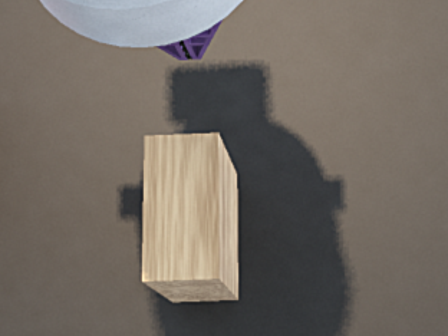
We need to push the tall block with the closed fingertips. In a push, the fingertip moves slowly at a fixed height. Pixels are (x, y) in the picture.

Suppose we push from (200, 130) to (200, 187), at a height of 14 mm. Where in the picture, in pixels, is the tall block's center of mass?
(194, 222)

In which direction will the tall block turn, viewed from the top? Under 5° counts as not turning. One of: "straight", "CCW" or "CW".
straight
